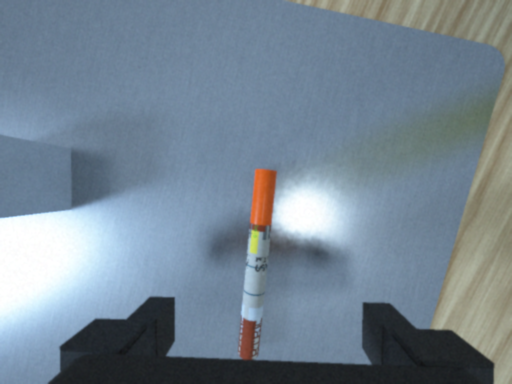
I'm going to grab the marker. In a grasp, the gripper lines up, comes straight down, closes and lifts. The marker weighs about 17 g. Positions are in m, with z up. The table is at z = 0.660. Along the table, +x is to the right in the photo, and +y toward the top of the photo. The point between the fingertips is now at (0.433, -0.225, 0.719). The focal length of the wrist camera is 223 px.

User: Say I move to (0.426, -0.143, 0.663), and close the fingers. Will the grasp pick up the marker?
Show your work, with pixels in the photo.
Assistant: Open fingertips: (194, 173) and (322, 172)
Their height above the table: 0.003 m
Way in: clear.
The fingers overlap it by 0.013 m from their tips.
Width at the pads: 0.015 m
Once gripped, the pads press on it head-on.
Weight: about 17 g
Center of mass: (257, 261), 0.064 m horizontally from the middle of where it's gripped
The pads can hold that.
Answer: Yes
